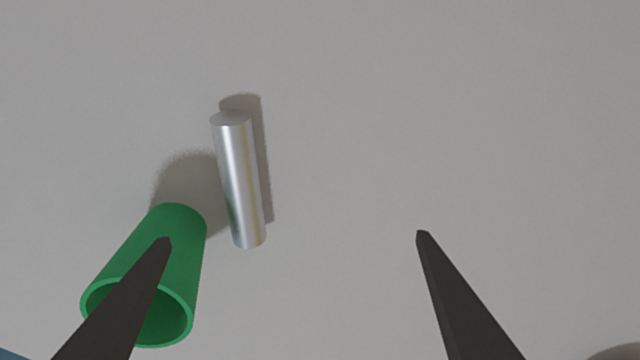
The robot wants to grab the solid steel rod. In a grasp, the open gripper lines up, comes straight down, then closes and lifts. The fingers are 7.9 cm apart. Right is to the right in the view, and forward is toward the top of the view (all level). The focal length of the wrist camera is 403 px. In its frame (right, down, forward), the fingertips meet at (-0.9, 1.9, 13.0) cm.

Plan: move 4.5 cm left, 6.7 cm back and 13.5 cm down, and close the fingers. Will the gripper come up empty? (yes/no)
no

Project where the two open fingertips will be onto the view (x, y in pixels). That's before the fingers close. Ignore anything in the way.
(184, 181) and (298, 178)

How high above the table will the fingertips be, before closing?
0.9 cm

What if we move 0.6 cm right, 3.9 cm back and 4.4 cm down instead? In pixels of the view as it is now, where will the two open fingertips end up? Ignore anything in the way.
(228, 240) and (397, 236)
